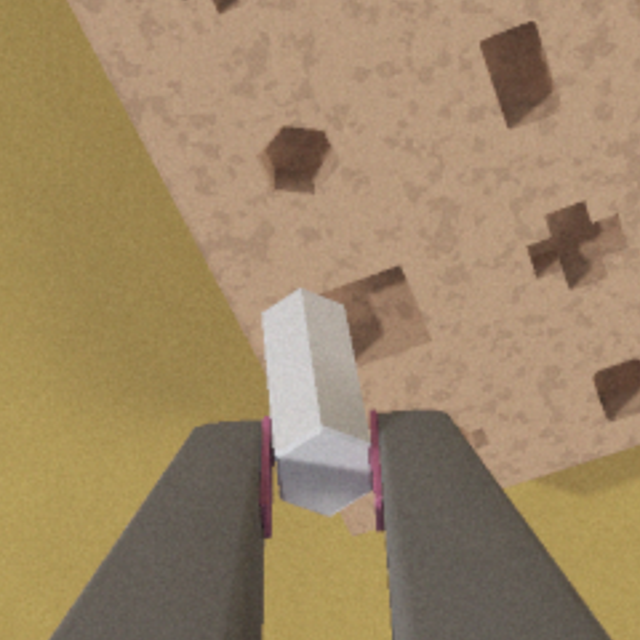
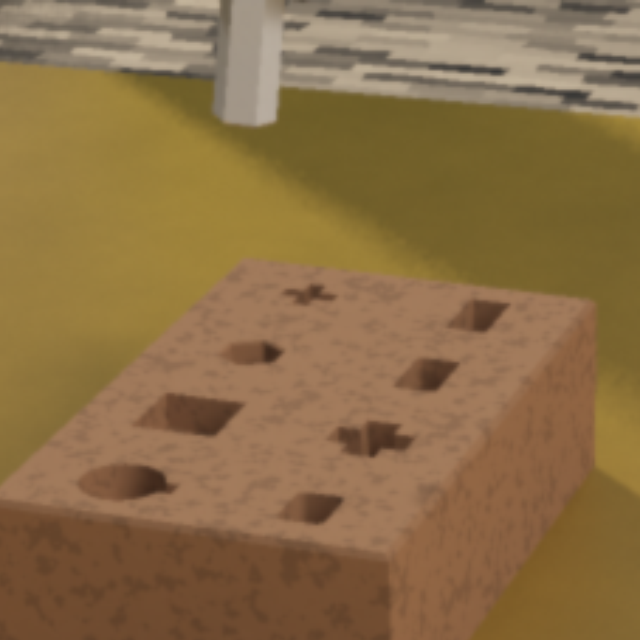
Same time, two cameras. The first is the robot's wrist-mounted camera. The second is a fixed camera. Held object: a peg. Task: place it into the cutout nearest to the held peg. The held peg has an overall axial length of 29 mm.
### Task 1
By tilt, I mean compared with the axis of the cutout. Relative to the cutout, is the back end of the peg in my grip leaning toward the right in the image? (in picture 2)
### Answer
Yes
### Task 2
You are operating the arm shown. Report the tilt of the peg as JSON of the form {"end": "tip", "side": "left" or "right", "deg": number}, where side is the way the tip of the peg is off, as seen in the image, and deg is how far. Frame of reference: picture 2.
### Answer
{"end": "tip", "side": "left", "deg": 6}
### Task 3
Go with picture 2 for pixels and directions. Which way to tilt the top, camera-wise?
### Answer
Toward the camera.
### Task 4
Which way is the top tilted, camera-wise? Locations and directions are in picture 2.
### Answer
Away from the camera.
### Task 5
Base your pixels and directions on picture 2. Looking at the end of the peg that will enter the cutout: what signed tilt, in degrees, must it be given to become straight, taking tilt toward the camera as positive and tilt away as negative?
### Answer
-2°
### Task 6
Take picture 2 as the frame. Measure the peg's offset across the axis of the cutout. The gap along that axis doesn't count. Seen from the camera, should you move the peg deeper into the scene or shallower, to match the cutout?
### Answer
Shallower
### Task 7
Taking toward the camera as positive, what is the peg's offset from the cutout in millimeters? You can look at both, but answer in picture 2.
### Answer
-0.6 mm
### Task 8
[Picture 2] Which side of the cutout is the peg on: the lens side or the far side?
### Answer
the far side
